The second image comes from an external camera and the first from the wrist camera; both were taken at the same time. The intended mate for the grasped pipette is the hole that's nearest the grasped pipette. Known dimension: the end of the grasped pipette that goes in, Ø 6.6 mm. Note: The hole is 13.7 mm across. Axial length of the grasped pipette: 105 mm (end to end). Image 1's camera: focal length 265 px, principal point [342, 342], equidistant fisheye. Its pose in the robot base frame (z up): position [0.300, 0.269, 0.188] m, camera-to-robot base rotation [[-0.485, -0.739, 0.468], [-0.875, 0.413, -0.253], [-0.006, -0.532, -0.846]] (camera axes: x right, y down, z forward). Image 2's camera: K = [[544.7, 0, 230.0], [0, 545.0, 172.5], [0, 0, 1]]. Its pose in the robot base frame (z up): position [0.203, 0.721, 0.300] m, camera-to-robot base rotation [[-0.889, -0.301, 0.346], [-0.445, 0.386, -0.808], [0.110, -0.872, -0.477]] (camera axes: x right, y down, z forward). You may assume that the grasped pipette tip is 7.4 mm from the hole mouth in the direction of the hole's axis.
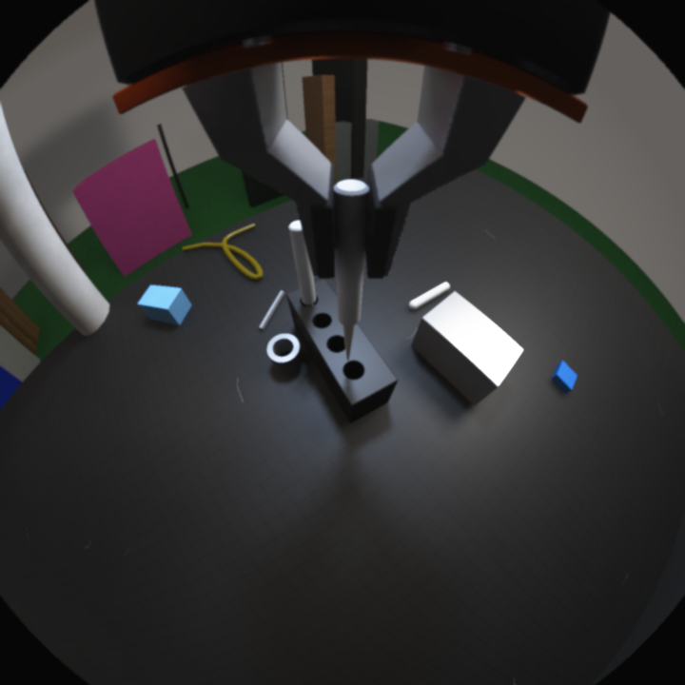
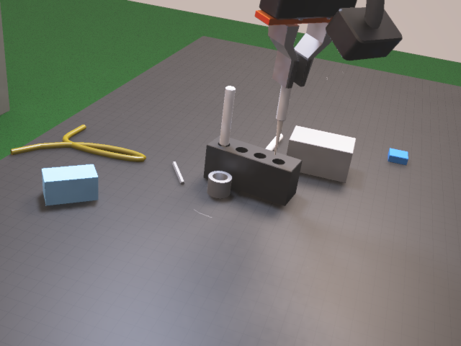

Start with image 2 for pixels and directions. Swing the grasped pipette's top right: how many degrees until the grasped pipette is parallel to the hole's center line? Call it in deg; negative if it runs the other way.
0
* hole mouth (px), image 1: [353, 369]
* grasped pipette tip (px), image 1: [348, 359]
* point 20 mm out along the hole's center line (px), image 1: [354, 353]
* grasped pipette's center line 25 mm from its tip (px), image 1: [348, 336]
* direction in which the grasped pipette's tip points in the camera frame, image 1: [0.01, 0.53, 0.85]
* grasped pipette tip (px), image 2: [275, 154]
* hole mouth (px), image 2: [278, 161]
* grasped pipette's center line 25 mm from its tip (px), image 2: [278, 133]
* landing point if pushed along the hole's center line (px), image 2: [274, 160]
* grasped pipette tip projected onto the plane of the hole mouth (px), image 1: [347, 365]
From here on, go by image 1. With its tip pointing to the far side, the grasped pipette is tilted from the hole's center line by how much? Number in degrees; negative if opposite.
0
